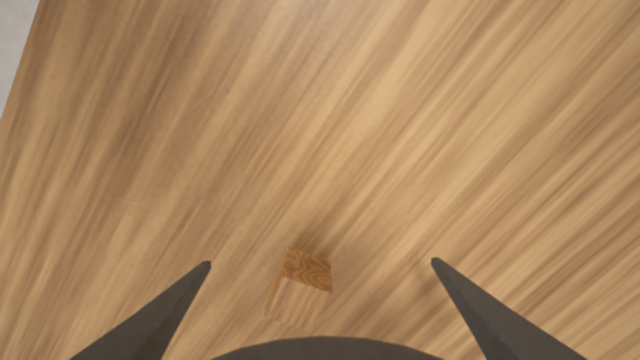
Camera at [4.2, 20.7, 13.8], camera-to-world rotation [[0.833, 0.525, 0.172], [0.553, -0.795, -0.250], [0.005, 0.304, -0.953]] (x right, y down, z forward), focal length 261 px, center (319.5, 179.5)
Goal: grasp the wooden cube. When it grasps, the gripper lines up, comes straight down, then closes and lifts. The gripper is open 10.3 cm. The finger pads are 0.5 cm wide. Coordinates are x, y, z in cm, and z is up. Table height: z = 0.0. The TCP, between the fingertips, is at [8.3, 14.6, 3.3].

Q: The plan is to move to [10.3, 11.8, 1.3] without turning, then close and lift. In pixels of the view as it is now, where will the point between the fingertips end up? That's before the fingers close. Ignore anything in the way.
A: [321, 291]

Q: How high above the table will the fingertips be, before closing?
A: 1.3 cm

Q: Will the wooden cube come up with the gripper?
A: Yes
